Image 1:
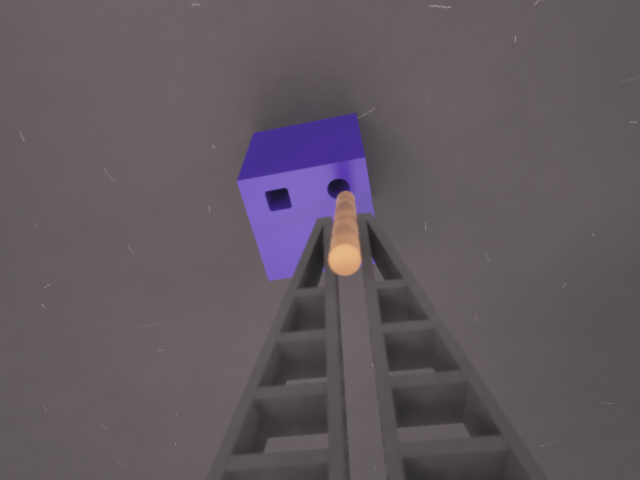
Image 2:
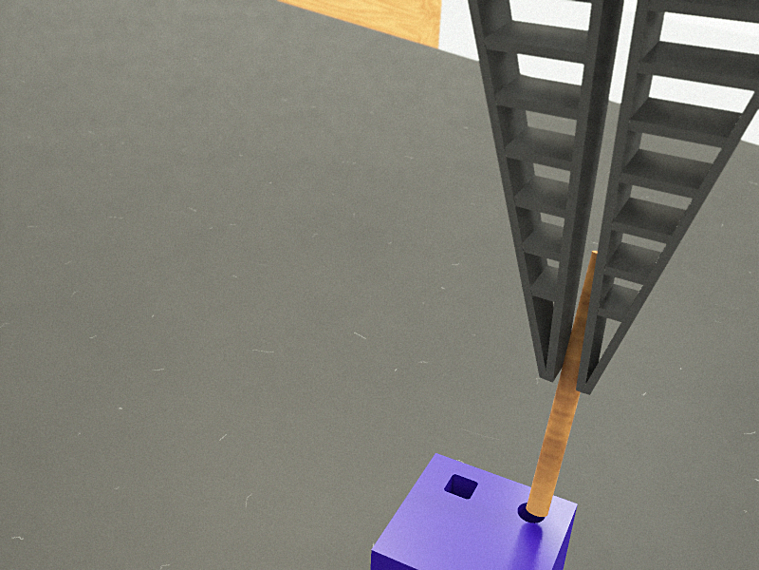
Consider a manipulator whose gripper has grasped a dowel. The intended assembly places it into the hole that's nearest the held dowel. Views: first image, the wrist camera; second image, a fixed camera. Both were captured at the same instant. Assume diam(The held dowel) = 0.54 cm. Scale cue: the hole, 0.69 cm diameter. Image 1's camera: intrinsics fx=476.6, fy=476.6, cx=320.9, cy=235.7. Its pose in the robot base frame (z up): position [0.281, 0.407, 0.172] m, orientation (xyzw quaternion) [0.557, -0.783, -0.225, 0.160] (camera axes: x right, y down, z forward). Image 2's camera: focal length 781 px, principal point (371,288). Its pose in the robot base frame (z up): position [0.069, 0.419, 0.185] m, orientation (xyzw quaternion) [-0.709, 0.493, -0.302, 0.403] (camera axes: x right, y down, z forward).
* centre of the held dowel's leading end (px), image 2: (537,511)
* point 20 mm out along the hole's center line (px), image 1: (340,222)
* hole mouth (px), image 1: (338,189)
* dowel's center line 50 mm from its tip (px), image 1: (345,239)
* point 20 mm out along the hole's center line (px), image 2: (542,451)
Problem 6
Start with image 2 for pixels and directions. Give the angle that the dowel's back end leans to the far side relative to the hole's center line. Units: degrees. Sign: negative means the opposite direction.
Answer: 19
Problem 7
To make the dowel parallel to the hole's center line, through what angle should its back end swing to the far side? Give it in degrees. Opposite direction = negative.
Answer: -19
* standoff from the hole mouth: 3.5 mm
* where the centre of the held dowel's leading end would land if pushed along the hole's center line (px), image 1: (345,194)
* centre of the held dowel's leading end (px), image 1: (345,200)
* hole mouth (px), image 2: (531,512)
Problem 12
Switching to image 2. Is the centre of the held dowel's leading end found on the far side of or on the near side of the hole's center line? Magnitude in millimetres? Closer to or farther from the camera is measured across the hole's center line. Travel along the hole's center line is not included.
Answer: near side, 2.6 mm
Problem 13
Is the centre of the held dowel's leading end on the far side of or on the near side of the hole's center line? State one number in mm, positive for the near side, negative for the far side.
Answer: 2.6
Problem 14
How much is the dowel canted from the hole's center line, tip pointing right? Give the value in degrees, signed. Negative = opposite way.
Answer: -4
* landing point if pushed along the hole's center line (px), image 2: (535,521)
